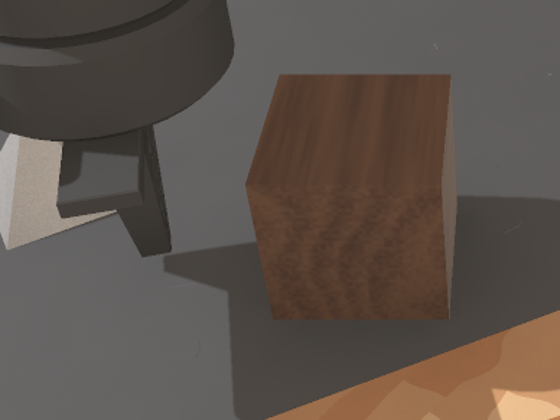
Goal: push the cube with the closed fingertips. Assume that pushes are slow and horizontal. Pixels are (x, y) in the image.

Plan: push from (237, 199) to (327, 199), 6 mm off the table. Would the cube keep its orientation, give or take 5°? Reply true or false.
false
